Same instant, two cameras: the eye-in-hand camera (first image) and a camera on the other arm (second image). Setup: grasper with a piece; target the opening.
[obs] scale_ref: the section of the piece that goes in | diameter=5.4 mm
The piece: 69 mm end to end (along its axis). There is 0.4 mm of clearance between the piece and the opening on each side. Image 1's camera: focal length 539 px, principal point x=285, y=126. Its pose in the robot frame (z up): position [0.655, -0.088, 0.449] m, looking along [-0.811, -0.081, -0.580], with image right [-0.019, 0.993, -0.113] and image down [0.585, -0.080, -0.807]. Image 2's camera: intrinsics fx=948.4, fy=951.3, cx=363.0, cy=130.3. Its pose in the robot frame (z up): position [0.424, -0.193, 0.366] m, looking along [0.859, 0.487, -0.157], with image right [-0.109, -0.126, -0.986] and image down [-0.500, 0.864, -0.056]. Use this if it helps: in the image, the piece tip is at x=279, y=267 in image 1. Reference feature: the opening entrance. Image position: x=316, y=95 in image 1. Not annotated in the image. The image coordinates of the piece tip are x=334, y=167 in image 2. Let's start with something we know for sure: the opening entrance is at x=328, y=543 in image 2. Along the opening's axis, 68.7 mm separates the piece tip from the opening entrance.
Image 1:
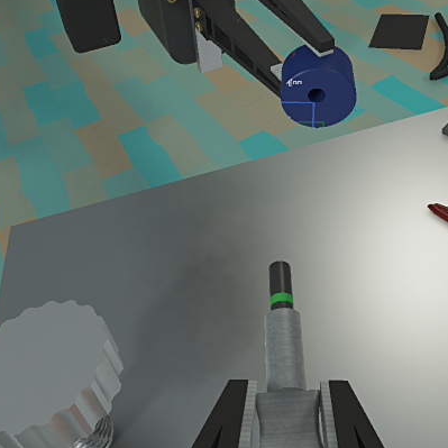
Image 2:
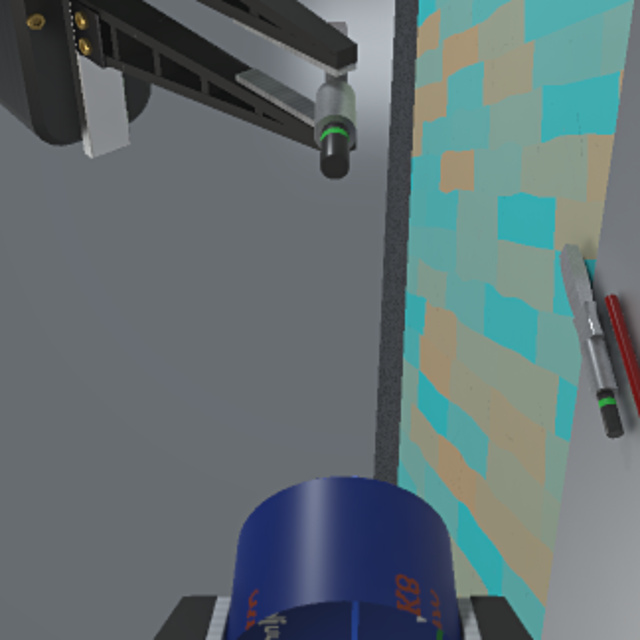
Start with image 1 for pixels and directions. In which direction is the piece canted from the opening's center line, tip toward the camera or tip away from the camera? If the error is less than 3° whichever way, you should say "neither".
neither
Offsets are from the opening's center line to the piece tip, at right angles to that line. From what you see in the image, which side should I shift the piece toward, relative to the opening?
The right
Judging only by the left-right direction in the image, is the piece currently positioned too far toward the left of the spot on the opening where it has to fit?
Yes
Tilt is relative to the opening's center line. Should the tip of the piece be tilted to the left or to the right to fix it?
The tip should be tilted to the right.
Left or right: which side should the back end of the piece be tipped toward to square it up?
Left
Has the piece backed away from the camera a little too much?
No
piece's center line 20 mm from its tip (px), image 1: x=284, y=344
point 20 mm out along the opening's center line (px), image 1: x=318, y=134
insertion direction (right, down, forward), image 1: [0.01, -0.66, 0.75]
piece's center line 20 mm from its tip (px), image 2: x=335, y=120
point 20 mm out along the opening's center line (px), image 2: x=331, y=419
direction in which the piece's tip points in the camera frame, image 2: [0.02, 0.43, -0.90]
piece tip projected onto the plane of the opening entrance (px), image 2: x=325, y=477
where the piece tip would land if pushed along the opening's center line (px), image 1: x=282, y=94
